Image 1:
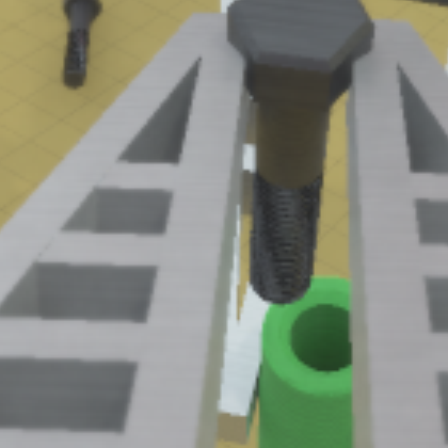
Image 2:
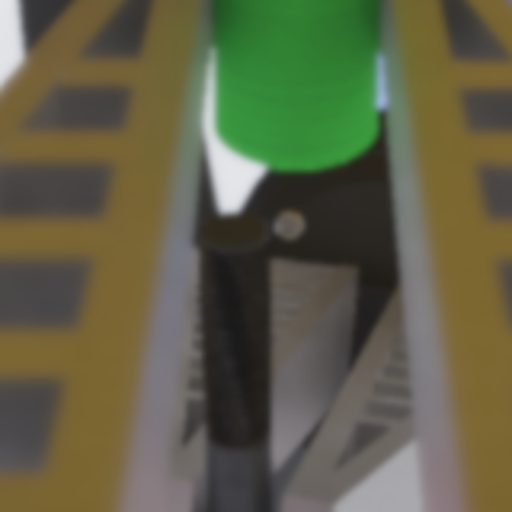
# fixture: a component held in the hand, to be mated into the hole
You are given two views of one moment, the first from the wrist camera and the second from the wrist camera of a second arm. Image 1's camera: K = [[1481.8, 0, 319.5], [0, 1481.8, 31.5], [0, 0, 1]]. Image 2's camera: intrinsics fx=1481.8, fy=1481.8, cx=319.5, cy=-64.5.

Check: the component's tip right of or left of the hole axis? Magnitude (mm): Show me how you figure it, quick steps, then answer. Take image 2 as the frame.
Tip at (234, 228), hole at (295, 129)
Gap along the axis ≈ 9.3 mm
Pushed straight in, it lands at (233, 128)
Its miss has a component of 62.0 px left
Scale that way ≈ 12.8 px/mm
Offset = 62.0 / 12.8 = 4.8 mm
Final answer: 4.8 mm left
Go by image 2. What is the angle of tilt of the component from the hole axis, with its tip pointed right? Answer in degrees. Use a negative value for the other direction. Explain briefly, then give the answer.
Tip at (234, 228)
20 mm back along its center line: (238, 429)
If it were straight, that would be at (235, 427)
The difference has a component of 2.6 px right
At about 11.7 px/mm, that's 2.6 / 11.7 = 0.2 mm
Its back end leans asin(0.2 / 20) = 1° that way, so its tip points left
Final answer: -1
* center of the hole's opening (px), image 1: (327, 332)
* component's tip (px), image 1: (280, 278)
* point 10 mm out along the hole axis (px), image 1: (332, 283)
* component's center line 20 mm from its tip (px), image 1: (289, 157)
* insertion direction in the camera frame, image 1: [-0.05, 0.61, 0.79]
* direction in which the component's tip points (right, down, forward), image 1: [-0.06, 0.62, 0.78]
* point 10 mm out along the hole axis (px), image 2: (294, 238)
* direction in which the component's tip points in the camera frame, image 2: [0.00, -0.93, -0.36]
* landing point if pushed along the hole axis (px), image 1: (278, 323)
